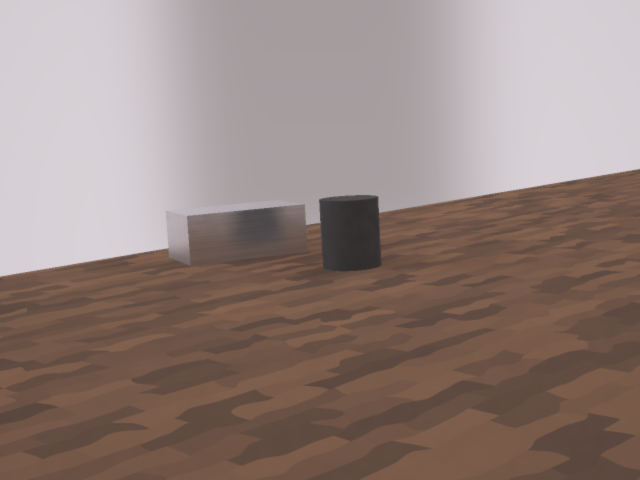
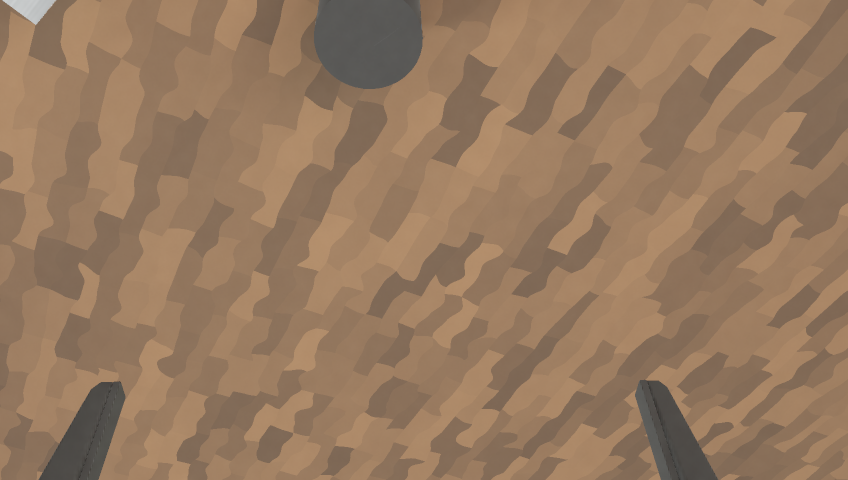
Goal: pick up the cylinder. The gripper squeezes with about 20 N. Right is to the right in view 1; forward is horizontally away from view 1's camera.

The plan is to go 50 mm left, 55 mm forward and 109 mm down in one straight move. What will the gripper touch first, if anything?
Nothing
